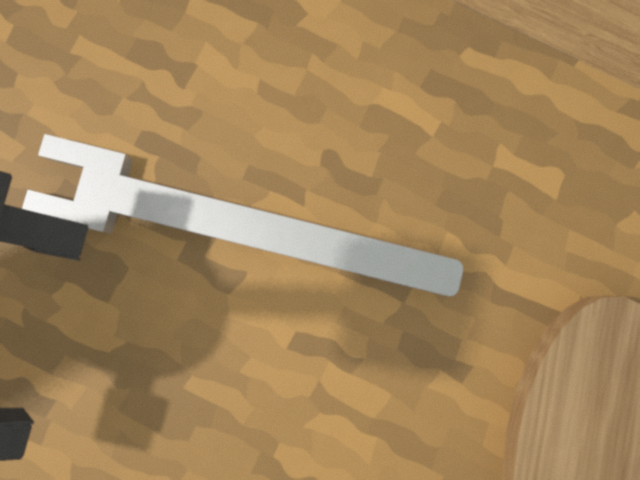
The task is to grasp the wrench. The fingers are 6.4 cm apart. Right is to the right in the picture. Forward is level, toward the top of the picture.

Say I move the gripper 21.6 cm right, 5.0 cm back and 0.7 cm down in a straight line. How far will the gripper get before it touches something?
All the way
